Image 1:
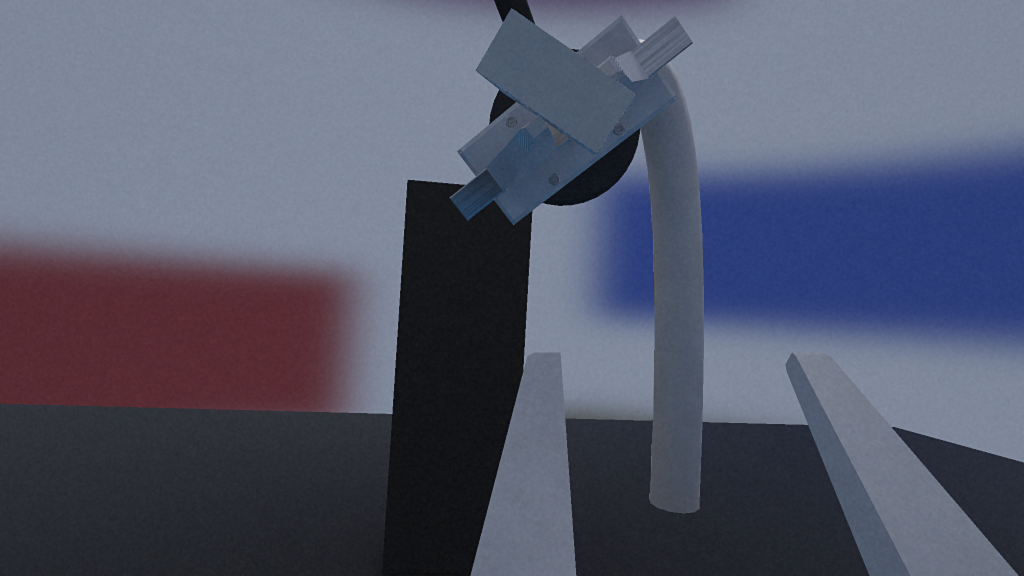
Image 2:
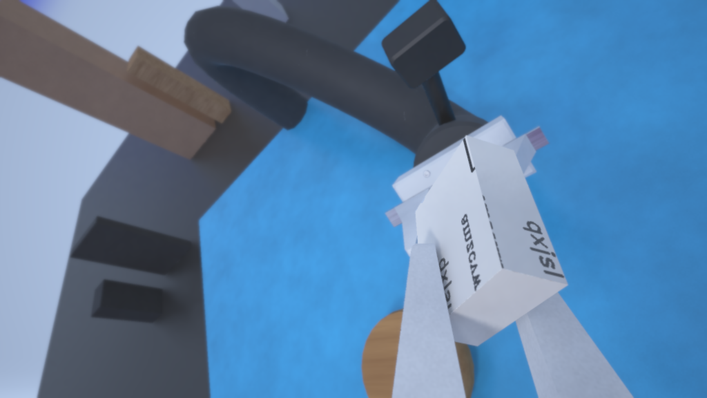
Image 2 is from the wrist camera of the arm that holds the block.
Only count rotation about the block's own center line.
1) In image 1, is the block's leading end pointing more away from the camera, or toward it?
toward
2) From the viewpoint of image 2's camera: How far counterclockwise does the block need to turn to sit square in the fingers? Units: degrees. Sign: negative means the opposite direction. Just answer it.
19
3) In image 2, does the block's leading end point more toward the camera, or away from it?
away
